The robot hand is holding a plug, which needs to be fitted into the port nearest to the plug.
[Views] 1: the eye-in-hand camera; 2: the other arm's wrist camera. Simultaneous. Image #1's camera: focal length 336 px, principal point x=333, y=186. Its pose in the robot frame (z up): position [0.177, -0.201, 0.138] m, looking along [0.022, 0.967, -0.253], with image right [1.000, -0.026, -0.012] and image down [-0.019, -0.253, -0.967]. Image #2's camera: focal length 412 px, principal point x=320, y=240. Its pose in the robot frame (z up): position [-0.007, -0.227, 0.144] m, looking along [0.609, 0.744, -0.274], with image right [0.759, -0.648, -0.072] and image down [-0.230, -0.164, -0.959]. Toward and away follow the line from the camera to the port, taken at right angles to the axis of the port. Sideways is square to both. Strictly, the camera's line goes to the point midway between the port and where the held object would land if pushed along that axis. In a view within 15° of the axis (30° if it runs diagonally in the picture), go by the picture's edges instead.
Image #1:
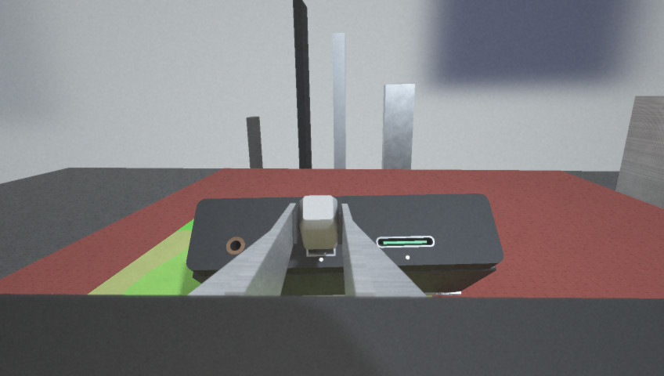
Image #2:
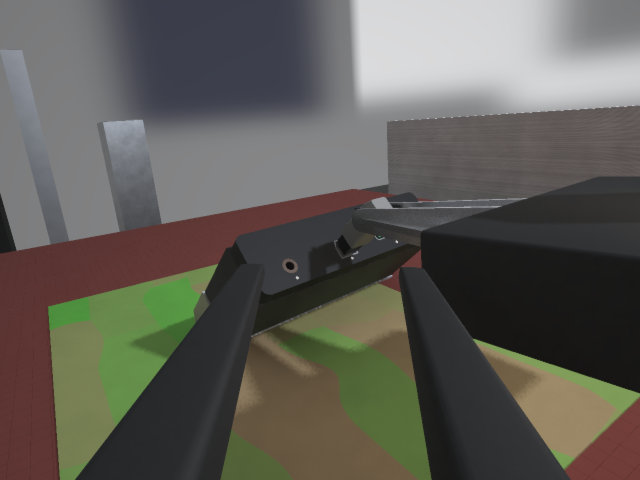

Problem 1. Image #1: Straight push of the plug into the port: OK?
Yes. It's lined up and straight, so push it straight in.
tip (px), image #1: x=320, y=242
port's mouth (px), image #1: x=320, y=243
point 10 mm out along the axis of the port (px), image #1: x=320, y=237
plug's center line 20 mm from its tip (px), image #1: x=319, y=229
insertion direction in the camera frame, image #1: [-0.01, 0.48, 0.88]
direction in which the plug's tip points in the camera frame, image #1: [-0.01, 0.47, 0.88]
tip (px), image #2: x=346, y=245
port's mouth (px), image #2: x=345, y=247
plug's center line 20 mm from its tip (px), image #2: x=361, y=229
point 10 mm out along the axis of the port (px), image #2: x=352, y=239
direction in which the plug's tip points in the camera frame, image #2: [-0.42, 0.53, 0.73]
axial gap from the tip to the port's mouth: 2.0 mm
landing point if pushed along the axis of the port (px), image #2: x=345, y=247
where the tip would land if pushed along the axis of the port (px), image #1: x=320, y=243
